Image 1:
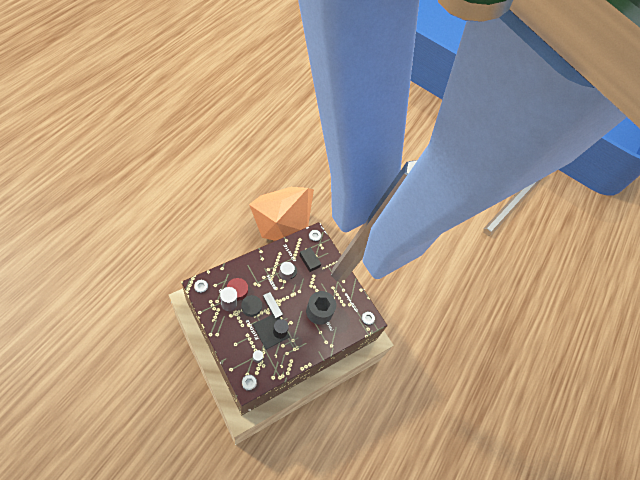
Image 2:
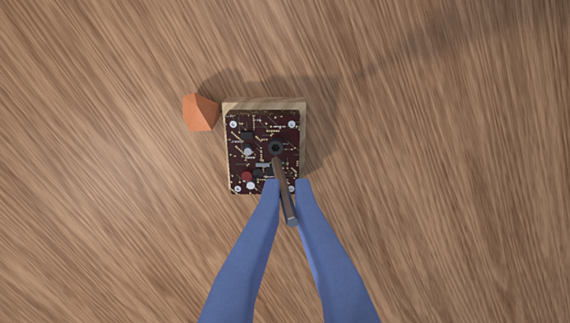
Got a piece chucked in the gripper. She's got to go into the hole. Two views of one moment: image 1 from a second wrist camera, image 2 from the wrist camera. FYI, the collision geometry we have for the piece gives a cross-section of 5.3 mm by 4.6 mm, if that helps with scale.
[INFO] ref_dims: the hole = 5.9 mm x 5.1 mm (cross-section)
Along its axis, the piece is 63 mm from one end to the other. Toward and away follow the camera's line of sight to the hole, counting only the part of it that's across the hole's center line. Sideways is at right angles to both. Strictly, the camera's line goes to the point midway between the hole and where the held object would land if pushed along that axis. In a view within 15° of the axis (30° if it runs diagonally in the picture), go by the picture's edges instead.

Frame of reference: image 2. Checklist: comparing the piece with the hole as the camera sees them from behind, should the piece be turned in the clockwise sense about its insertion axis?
Yes

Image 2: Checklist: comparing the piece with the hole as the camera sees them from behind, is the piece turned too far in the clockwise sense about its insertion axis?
No

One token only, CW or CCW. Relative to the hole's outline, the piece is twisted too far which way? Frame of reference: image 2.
CCW

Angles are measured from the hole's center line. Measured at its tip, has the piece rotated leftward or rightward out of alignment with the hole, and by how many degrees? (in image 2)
Leftward, 8°

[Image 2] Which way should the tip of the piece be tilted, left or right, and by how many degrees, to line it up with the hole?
Right, 8 degrees

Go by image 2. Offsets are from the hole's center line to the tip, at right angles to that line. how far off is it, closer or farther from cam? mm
closer, 1.2 mm

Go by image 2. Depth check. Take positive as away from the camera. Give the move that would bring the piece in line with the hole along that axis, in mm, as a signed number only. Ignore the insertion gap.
+1.2

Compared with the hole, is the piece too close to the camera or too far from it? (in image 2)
Too close

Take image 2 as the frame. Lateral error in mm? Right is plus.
0.6 mm
